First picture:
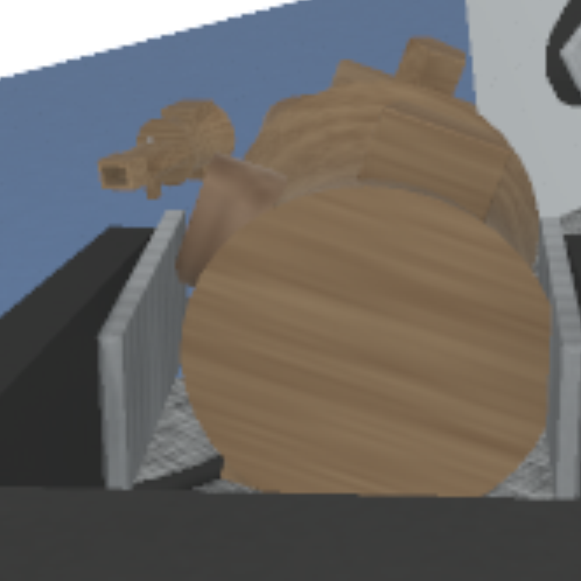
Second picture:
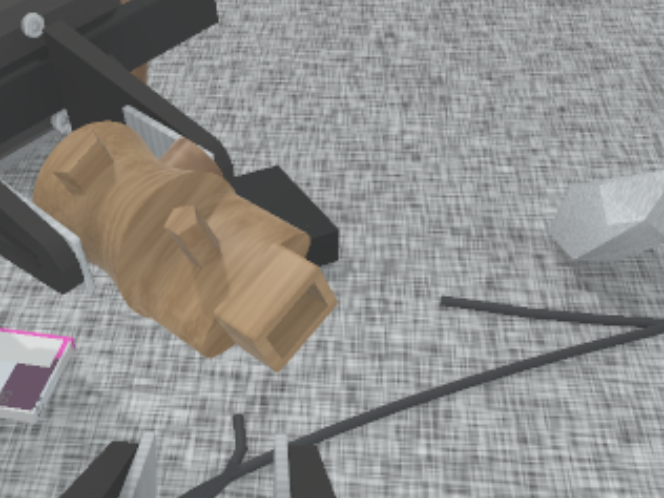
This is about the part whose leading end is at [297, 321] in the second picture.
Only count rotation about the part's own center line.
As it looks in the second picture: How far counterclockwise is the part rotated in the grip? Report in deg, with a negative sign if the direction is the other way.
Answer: 19.2
